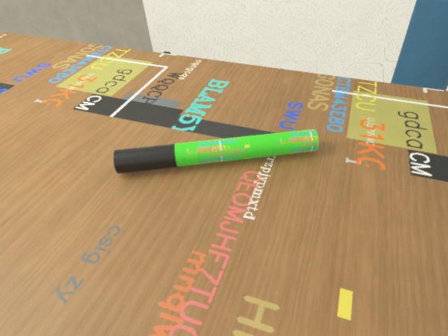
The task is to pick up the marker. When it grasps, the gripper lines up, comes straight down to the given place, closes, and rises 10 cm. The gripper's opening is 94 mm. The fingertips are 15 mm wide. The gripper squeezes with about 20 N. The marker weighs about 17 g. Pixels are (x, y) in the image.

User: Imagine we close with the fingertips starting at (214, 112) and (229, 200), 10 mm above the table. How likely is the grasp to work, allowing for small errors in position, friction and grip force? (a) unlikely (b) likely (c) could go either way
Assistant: c
